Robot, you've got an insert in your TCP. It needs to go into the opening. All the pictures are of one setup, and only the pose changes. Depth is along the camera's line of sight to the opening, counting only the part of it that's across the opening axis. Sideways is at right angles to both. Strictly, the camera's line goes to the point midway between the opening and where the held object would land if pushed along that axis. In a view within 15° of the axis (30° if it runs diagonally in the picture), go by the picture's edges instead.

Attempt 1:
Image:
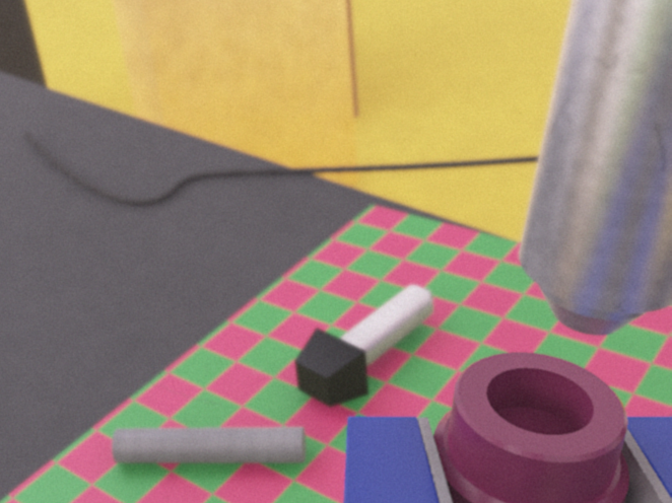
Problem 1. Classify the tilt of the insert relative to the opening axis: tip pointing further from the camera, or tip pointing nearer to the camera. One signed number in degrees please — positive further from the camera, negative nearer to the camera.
0.6
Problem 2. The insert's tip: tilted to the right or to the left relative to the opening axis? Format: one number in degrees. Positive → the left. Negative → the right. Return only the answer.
2.1
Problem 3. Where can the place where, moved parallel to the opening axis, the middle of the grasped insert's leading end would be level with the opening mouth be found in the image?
(566, 407)

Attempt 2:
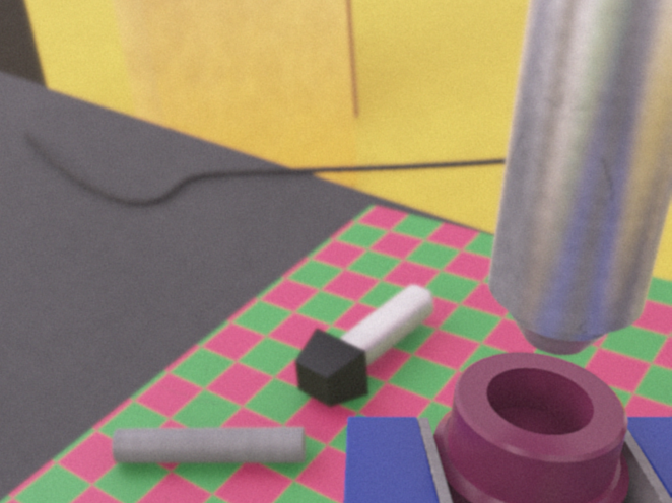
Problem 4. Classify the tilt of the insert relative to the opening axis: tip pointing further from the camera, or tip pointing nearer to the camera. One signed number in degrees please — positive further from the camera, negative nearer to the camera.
0.0
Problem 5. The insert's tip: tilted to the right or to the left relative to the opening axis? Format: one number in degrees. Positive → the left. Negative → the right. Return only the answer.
0.0
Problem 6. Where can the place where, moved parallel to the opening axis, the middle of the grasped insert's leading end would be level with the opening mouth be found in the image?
(544, 391)

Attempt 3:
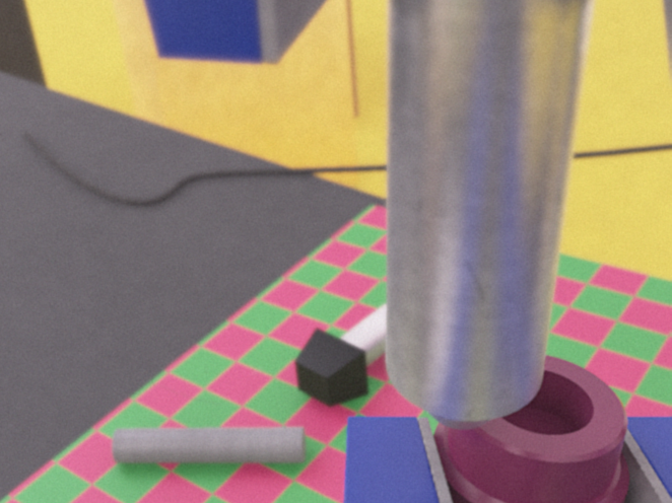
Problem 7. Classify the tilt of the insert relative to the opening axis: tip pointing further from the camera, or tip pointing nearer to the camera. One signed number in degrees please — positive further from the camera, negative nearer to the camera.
5.8
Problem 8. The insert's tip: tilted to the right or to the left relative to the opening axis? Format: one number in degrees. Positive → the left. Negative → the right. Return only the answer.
-2.5
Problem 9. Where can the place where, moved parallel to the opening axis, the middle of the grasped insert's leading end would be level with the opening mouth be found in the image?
(458, 420)

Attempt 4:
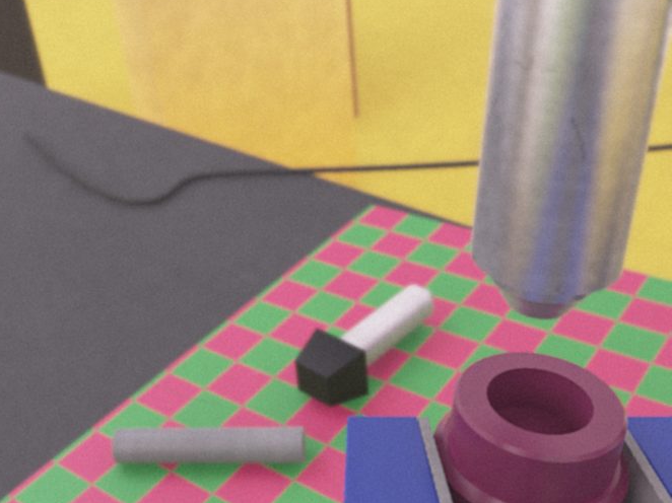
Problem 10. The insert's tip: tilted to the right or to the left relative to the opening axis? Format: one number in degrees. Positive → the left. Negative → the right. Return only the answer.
-1.4
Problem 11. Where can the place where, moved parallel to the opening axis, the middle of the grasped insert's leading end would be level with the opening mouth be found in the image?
(524, 374)

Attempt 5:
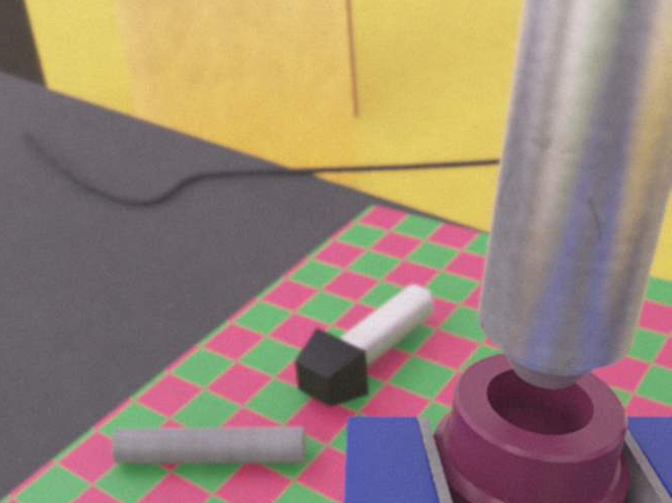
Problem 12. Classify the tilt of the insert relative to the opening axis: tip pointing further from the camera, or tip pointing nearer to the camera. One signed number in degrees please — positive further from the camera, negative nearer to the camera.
0.1
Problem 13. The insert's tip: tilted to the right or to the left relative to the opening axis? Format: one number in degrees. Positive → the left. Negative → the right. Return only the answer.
0.0
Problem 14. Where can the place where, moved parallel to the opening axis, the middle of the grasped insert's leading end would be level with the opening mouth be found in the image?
(538, 399)

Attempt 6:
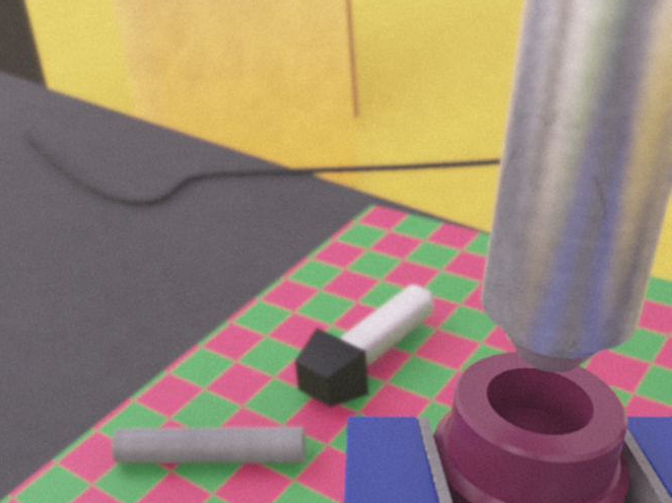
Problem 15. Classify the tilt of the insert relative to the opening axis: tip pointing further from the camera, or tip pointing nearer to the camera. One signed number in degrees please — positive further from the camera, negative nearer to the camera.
0.0
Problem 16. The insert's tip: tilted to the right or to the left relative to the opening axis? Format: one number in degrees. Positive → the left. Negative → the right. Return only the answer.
0.0
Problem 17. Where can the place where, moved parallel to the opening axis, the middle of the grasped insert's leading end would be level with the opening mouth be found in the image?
(539, 399)

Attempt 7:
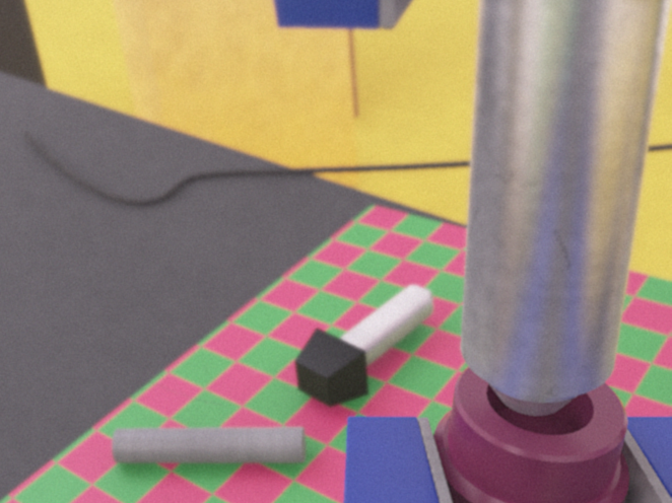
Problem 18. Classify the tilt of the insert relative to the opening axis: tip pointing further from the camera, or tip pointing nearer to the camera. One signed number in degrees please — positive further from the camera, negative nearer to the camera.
-0.1
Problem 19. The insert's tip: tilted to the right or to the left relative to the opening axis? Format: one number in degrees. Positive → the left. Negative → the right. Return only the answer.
-3.8
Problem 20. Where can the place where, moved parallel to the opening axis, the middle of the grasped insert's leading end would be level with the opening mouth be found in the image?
(529, 405)

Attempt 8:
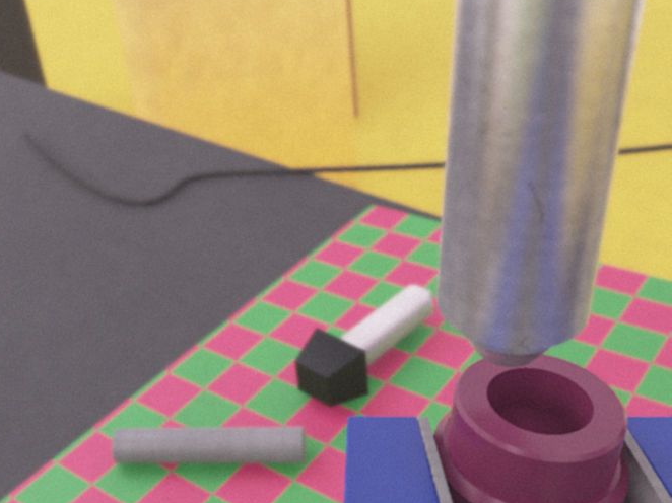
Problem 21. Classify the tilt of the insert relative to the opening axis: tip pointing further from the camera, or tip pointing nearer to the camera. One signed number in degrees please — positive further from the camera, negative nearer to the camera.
2.5
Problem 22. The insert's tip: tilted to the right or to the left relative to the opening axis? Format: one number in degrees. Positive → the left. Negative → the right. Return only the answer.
-2.0
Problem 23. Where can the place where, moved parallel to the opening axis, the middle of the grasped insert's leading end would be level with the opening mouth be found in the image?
(499, 388)
